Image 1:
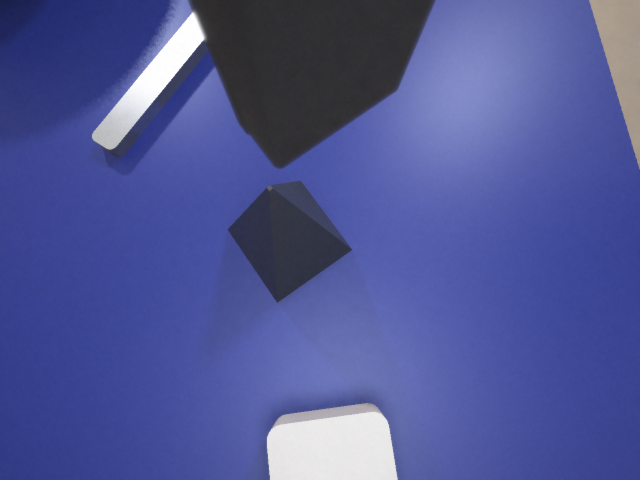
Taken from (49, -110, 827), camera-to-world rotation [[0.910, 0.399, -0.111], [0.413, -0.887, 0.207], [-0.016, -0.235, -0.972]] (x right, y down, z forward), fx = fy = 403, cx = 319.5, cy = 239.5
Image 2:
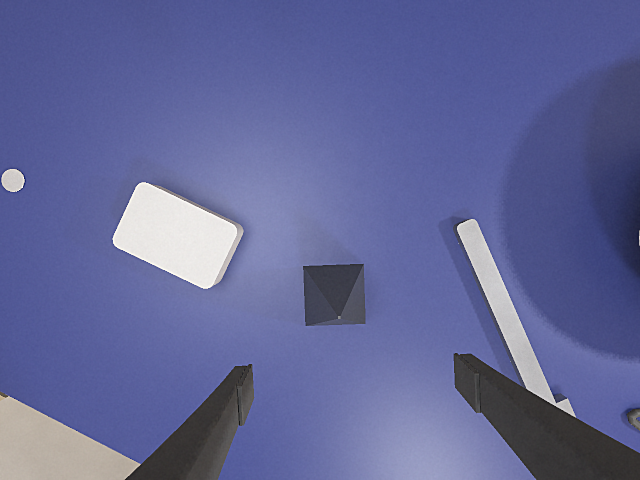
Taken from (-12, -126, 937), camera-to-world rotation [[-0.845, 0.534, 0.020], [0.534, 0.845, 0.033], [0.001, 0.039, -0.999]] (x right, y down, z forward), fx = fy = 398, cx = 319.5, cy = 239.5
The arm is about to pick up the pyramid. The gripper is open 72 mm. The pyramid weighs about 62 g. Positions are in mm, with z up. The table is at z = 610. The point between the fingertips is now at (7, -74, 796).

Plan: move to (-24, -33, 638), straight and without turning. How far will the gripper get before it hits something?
About 128 mm

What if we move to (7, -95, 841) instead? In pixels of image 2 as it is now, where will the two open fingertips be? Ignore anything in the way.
(174, 378) and (469, 363)

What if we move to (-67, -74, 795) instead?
(426, 271) and (627, 260)

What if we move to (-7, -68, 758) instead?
(299, 343) and (457, 334)

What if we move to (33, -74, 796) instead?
(192, 419) and (391, 408)

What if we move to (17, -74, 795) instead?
(230, 394) and (429, 383)

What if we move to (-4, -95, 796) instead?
(247, 315) and (448, 304)
